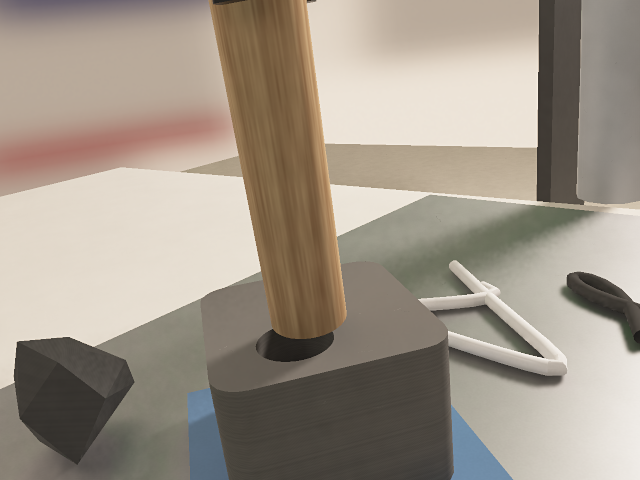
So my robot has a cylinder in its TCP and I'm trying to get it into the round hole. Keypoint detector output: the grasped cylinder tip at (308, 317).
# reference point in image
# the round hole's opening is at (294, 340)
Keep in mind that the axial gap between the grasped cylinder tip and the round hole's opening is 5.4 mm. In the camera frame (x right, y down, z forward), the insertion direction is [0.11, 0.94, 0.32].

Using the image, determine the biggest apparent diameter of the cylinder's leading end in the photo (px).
76
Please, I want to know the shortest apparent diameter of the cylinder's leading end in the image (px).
40
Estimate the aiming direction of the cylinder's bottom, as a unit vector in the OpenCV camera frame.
[0.13, 0.91, 0.40]
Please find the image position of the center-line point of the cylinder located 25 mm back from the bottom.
(295, 232)
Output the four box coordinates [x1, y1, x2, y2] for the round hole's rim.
[255, 322, 333, 361]
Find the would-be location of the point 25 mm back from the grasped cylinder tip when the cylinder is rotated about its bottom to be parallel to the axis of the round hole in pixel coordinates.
(297, 229)
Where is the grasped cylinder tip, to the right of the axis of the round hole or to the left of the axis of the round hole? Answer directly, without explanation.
Right
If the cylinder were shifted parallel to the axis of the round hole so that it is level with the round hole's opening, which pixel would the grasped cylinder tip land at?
(311, 335)
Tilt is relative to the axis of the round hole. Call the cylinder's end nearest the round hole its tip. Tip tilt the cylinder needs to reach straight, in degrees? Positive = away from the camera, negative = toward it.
-5°
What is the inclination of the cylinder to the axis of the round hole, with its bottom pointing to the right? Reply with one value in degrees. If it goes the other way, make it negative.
+1
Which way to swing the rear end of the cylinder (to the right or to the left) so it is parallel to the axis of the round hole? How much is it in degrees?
1 degree right
